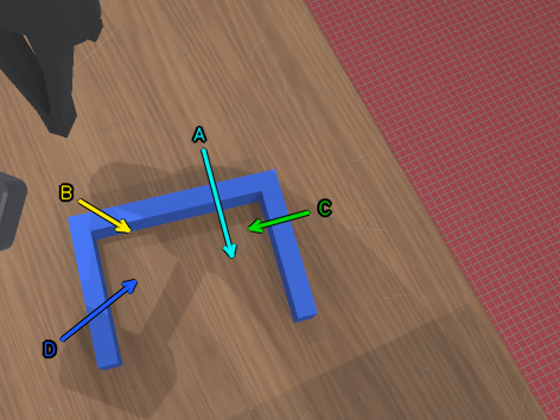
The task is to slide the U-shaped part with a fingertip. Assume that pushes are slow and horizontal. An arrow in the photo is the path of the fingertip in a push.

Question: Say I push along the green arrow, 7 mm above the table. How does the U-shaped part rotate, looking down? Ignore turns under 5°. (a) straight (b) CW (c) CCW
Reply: a

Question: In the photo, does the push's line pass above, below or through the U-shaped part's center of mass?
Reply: Through it

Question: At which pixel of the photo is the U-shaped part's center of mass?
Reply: [185, 245]
